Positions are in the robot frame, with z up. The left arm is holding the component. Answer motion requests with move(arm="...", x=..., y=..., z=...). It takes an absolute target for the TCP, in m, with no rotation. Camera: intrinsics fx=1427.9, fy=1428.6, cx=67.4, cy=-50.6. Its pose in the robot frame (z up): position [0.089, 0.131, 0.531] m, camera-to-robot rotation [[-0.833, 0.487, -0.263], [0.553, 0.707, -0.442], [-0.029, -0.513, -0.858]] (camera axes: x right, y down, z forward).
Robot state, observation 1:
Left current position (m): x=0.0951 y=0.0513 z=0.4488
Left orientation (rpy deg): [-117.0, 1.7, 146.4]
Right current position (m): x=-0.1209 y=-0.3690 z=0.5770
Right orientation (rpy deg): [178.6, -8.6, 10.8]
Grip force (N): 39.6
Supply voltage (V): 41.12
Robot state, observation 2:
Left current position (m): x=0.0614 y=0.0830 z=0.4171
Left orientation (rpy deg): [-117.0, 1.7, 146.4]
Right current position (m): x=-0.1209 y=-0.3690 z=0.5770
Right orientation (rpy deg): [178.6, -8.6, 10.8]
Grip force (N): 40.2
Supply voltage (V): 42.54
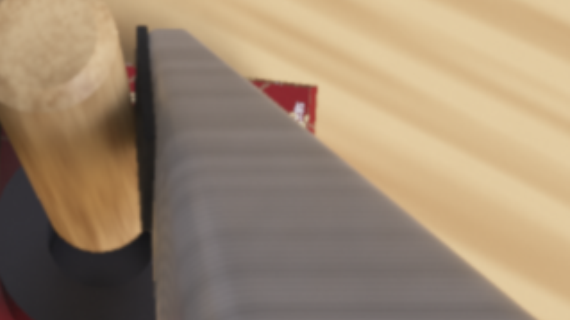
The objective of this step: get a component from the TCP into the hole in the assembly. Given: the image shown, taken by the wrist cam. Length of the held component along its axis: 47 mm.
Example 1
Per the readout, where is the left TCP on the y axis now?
0.0830

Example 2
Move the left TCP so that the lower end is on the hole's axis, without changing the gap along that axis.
move(arm="left", x=0.0619, y=0.0839, z=0.4171)
